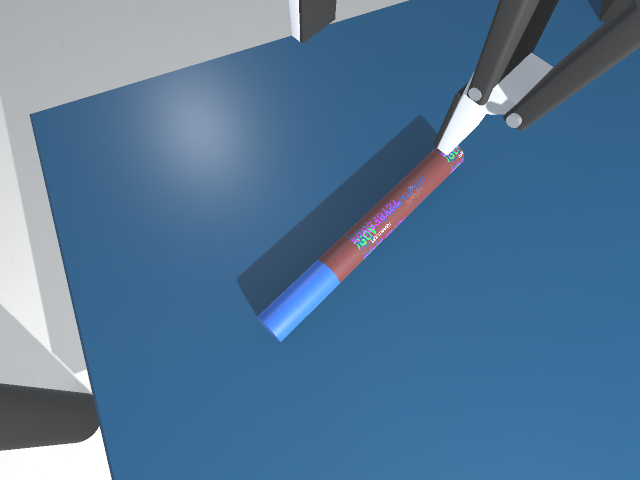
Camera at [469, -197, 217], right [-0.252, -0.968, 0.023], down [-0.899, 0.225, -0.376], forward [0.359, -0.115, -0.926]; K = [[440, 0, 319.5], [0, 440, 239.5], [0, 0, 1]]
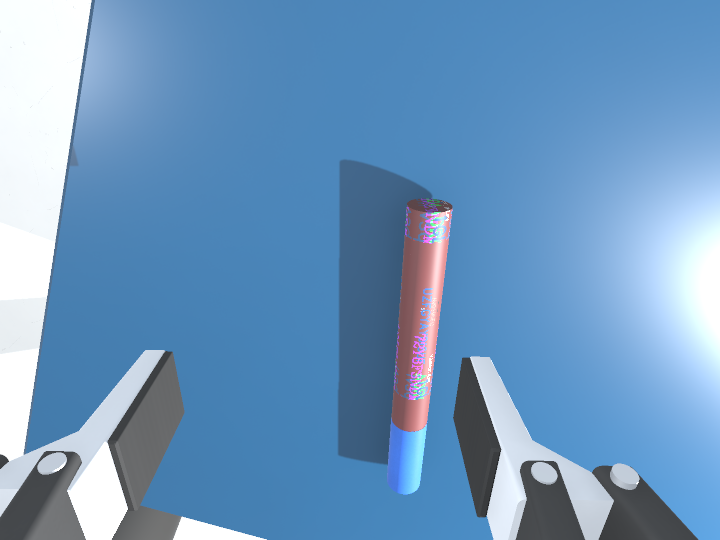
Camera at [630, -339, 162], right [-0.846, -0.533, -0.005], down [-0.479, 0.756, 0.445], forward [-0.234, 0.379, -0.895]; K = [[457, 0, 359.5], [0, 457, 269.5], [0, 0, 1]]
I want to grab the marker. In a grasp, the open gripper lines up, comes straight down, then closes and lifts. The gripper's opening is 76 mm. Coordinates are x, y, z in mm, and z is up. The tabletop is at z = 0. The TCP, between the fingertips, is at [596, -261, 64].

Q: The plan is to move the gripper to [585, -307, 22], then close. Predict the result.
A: The fingers miss it, and close on air.

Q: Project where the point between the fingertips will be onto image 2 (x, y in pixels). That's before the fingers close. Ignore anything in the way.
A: [426, 218]

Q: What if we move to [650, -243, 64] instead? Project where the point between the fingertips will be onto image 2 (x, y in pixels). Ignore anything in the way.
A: [100, 344]

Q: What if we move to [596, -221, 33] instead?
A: [271, 401]
